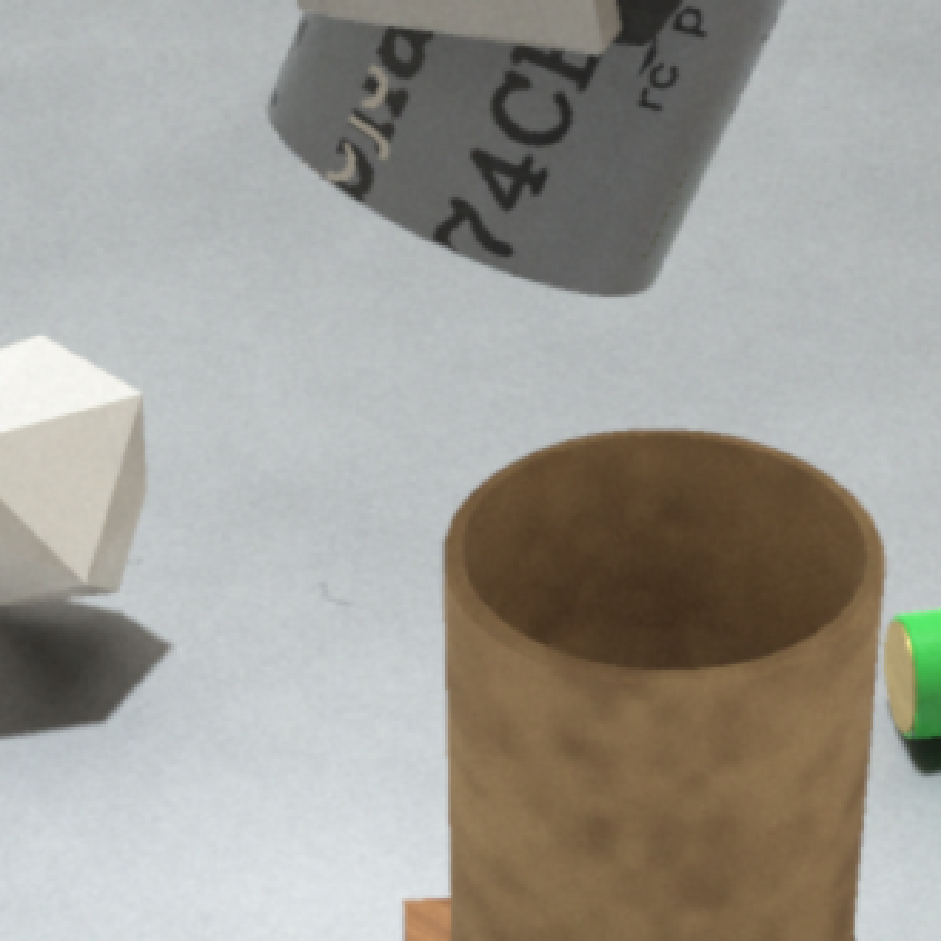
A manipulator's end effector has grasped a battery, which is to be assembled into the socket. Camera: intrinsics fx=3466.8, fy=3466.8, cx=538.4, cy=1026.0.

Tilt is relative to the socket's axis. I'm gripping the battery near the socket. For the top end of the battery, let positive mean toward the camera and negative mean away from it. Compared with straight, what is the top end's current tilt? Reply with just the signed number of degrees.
-14

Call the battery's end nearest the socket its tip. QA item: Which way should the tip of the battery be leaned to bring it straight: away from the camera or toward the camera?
The tip should be leaned 14° away from the camera.

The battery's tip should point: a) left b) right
b

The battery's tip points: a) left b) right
a

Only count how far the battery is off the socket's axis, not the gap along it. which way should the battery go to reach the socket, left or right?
right

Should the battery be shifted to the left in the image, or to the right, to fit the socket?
It should be shifted to the right.

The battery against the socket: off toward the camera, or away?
away

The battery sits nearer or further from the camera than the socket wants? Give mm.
Further, 3.6 mm.

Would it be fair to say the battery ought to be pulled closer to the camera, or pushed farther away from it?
pulled
